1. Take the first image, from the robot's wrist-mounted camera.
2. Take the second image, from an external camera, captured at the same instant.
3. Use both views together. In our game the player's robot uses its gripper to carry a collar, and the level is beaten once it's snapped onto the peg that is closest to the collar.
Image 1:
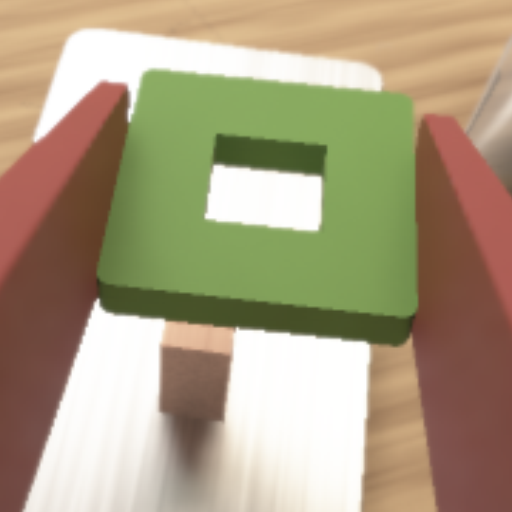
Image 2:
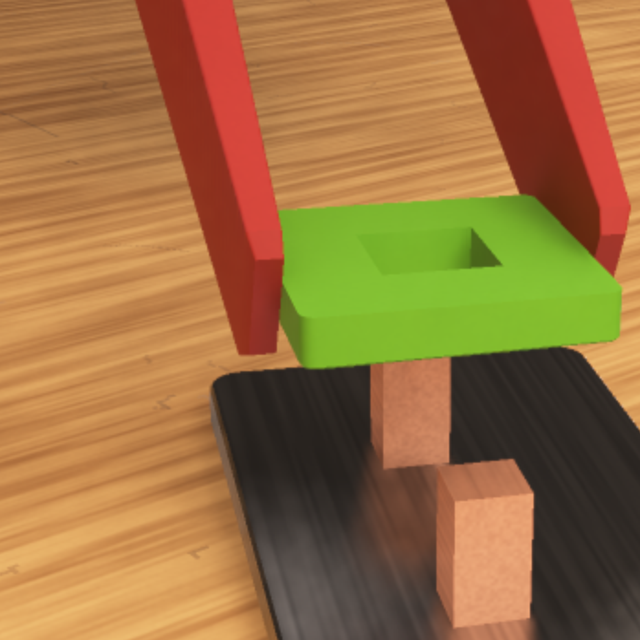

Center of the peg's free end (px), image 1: [199, 320]
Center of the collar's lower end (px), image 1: [263, 212]
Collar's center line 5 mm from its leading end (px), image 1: [266, 182]
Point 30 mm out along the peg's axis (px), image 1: [209, 155]
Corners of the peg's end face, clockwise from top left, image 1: [170, 287], [238, 296], [230, 354], [159, 344]
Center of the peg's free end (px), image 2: [484, 479]
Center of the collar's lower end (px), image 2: [428, 298]
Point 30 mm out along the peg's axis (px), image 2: [489, 220]
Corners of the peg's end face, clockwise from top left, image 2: [437, 466], [513, 459], [533, 493], [454, 501]
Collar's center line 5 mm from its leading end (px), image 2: [428, 253]
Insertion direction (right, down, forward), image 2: [-0.05, 0.93, 0.37]
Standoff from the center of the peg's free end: 21.8 mm
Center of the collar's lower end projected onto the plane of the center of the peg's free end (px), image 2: [427, 485]
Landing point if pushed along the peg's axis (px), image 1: [250, 327]

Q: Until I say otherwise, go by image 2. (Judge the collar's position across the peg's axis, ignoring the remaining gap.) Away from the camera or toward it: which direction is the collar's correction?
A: Away from the camera.

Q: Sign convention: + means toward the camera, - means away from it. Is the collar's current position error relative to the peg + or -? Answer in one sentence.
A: The error is +.

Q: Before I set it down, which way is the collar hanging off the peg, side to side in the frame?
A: Left

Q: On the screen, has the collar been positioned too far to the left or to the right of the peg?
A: It has been positioned too far to the left.

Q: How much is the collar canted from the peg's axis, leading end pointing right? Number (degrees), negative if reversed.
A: 0

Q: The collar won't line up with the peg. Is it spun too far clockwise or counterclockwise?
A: It's spun 2° too far counterclockwise.
